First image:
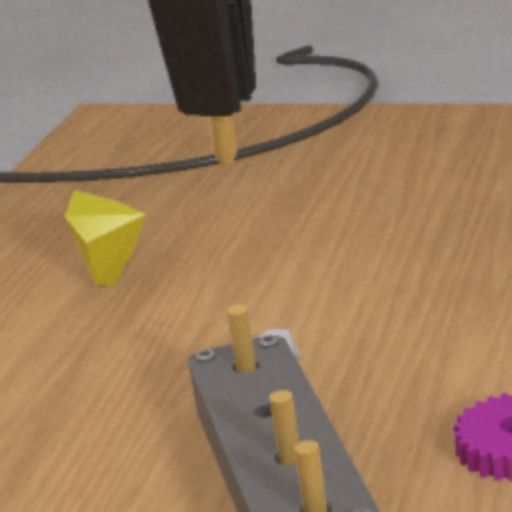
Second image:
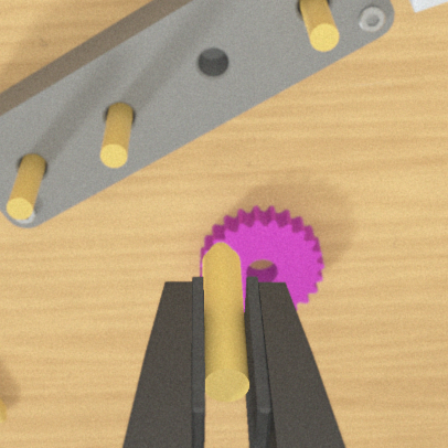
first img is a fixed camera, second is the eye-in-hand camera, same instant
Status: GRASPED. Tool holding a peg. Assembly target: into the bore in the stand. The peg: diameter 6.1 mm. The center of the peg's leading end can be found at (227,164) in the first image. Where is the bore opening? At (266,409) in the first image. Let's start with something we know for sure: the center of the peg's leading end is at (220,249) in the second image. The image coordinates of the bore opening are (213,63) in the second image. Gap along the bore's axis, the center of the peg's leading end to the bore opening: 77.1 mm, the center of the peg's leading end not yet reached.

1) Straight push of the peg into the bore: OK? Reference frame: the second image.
Yes. It's lined up and straight, so slide it straight in.
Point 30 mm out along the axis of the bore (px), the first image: (252,318)
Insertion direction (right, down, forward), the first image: [0.04, 0.87, 0.49]
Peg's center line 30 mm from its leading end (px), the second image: (226,379)
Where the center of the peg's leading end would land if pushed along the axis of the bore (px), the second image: (212,62)
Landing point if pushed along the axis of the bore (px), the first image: (265,409)
